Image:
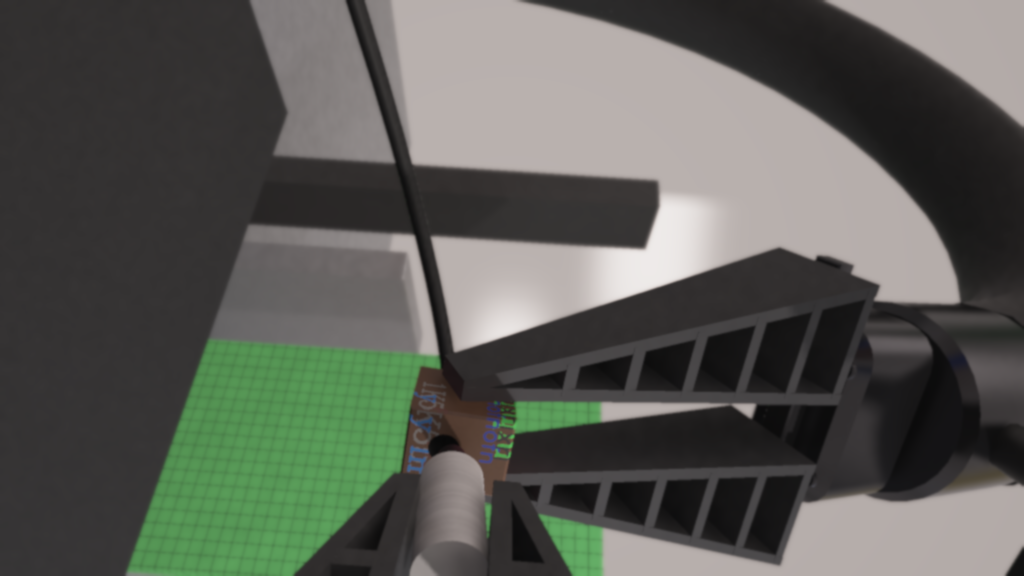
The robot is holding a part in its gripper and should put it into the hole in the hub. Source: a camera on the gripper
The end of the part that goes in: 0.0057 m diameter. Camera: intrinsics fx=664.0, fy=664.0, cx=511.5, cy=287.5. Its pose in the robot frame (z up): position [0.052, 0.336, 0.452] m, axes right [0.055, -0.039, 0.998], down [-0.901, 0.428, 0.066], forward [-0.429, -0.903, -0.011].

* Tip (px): x=451, y=454
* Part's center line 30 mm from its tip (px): x=450, y=544
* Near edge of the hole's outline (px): x=445, y=434
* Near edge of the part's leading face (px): x=453, y=444
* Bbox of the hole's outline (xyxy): [427, 434, 459, 462]
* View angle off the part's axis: 28°
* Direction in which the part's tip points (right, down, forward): [-0.08, -0.25, 0.97]
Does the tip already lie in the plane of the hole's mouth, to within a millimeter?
Yes
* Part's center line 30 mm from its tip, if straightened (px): x=440, y=552
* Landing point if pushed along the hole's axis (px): x=451, y=453
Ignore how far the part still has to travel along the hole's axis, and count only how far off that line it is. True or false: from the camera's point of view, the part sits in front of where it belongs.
False
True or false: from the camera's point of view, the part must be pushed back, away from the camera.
False
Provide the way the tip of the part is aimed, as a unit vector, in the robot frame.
[-0.20, -0.97, -0.11]
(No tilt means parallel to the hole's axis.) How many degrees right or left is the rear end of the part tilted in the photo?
3° right.
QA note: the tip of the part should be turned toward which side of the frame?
Right
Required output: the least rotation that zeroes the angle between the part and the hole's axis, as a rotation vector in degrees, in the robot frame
[-3, 0, 3]
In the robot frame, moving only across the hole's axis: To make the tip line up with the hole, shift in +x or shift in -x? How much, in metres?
+x, 0.0011 m
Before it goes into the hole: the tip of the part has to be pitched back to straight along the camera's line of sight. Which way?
Toward the lens
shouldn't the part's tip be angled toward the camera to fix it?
yes
